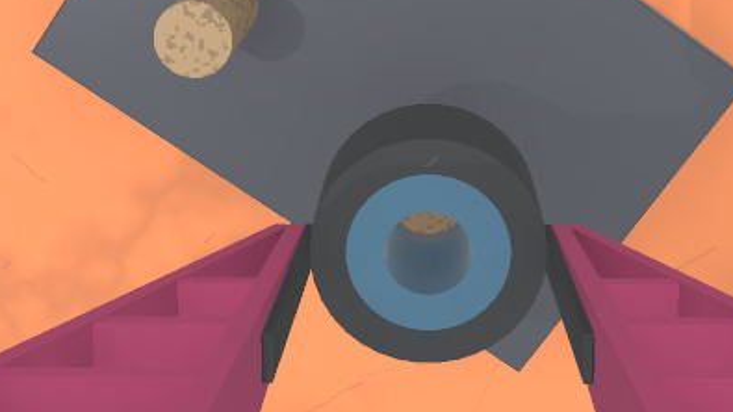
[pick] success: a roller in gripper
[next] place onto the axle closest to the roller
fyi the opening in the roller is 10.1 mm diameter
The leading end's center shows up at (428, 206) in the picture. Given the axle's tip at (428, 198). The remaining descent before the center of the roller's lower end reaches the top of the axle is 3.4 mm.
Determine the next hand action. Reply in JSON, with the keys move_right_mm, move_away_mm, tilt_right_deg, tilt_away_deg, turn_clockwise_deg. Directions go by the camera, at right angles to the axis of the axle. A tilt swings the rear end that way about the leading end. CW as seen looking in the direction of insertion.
{"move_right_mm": 0.0, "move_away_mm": 0.1, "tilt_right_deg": 0, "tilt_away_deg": 0, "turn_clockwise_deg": 0}
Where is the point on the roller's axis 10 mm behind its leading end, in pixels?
(428, 232)
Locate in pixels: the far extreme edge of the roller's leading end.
(428, 305)
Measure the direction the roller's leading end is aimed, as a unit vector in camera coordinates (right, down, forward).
[0.00, -0.27, 0.96]
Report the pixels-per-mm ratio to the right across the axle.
7.7
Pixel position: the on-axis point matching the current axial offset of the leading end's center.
(428, 206)
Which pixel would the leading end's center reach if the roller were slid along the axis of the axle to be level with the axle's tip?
(428, 197)
